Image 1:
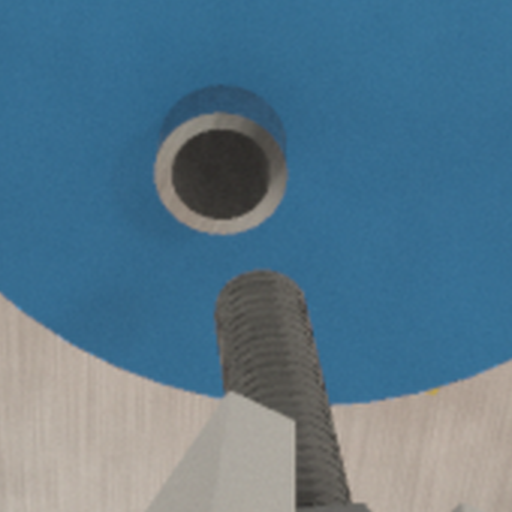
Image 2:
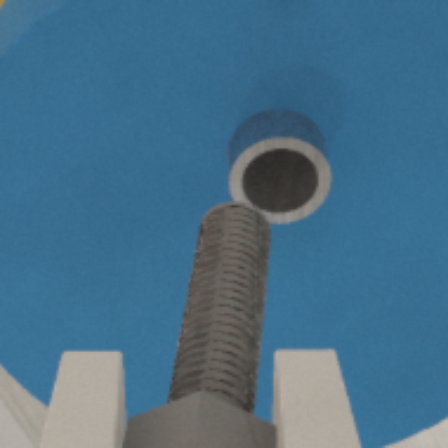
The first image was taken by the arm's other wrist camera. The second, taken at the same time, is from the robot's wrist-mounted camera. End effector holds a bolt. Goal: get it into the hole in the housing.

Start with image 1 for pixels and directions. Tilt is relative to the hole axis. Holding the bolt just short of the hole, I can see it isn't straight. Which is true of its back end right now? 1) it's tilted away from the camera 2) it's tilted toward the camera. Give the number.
1

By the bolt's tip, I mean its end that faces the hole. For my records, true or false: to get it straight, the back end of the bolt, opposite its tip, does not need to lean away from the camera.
True

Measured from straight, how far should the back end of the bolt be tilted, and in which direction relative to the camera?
3.0°, toward the camera

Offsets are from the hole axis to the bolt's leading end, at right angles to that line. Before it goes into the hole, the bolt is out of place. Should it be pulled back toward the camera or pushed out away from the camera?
Pulled back

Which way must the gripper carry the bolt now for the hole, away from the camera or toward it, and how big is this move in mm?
Toward the camera, 7 mm.

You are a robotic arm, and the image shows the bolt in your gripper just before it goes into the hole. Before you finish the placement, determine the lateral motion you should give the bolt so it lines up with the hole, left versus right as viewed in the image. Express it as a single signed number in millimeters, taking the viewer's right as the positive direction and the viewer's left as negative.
-5 mm

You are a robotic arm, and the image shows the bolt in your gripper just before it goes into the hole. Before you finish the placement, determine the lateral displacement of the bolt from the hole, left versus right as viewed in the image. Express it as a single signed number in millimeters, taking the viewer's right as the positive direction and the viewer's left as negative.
+5 mm

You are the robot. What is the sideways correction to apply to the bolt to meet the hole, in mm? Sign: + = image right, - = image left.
-5 mm

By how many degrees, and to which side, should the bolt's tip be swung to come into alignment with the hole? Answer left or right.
5.8 degrees, right

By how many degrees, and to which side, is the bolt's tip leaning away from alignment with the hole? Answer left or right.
5.8 degrees, left
